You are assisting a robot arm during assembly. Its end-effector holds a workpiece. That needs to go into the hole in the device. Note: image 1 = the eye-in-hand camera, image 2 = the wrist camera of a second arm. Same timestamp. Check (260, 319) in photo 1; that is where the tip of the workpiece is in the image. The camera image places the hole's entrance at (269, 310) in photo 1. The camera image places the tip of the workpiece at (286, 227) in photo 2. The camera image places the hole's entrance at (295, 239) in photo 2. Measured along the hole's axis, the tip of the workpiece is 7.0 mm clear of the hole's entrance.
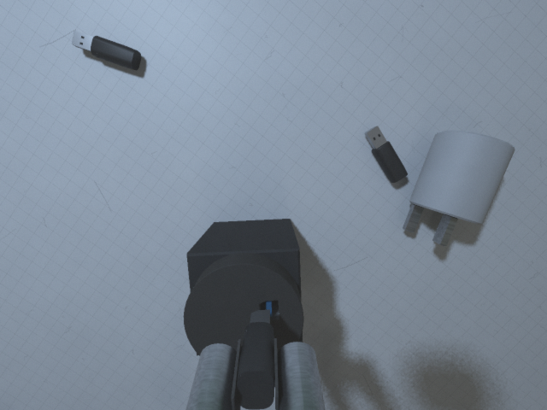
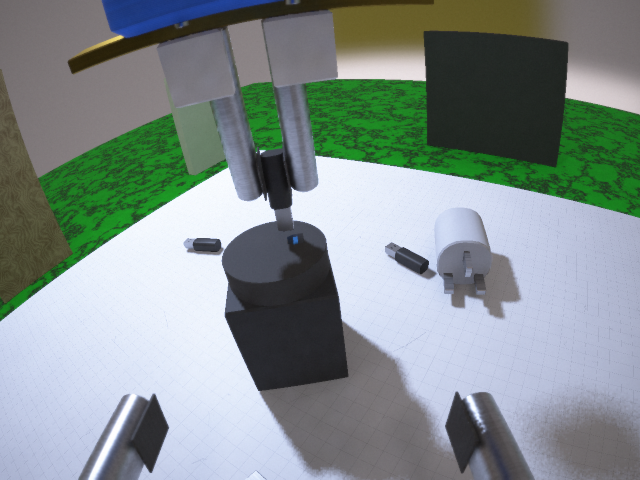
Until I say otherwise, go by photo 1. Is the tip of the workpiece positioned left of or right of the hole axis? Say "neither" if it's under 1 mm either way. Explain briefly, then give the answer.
Tip at (260, 319), hole at (269, 310)
Gap along the axis ≈ 7.0 mm
Pushed straight in, it lands at (261, 309)
Its miss has a component of 7.6 px left
Scale that way ≈ 2.39 px/mm
Offset = 7.6 / 2.39 = 3.2 mm
Answer: left

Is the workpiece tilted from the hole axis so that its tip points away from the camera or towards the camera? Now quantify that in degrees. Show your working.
Tip at (260, 319)
30 mm back along its center line: (256, 372)
If it were straight, that would be at (257, 379)
The difference has a component of 6.4 px towards the camera
At about 3.11 px/mm, that's 6.4 / 3.11 = 2.1 mm
Its back end leans asin(2.1 / 30) = 4° that way, so its tip points away from the camera
Answer: away, 4°

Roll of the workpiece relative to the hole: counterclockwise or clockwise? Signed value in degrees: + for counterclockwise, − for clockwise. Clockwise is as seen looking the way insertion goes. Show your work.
Across its tip, its midline runs from (251, 319) to (270, 319)
Matched to the hole, that would run from (251, 319) to (270, 318)
So it's rolled about 2° clockwise
Answer: -2

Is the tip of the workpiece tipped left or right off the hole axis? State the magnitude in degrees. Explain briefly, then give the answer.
Tip at (260, 319)
30 mm back along its center line: (256, 372)
If it were straight, that would be at (257, 379)
The difference has a component of 0.6 px left
At about 3.49 px/mm, that's 0.6 / 3.49 = 0.2 mm
Its back end leans asin(0.2 / 30) = 0° that way
Answer: 0°
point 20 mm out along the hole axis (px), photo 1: (268, 341)
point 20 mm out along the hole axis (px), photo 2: (288, 202)
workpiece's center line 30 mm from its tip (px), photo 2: (274, 167)
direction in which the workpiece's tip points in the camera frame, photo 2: [0.13, 0.86, 0.49]
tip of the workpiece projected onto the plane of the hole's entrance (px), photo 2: (288, 239)
